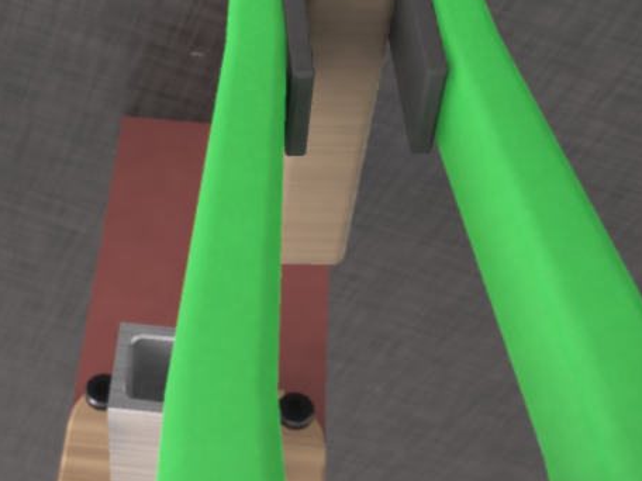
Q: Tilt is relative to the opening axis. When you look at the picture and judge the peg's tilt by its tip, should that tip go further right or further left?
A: The tip should go further right.
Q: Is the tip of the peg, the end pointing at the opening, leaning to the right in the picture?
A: No
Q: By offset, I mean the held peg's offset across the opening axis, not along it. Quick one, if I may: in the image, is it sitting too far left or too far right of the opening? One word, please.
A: right
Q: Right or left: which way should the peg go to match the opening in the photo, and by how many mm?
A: Left, 18 mm
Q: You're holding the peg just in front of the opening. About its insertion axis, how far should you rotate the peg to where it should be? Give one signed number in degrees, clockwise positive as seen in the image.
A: +7°
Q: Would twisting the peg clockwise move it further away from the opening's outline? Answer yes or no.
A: No
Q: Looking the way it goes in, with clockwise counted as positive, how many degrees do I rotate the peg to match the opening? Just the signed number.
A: +7
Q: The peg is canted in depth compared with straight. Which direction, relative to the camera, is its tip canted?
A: Toward the camera
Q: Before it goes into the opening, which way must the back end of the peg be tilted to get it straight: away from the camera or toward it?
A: The back end must be tilted 6° toward the camera.
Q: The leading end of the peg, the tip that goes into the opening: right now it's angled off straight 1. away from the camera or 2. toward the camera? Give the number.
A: 2
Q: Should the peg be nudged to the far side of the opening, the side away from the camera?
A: Yes
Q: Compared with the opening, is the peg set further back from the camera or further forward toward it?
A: Further forward
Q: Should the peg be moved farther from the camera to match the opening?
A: Yes
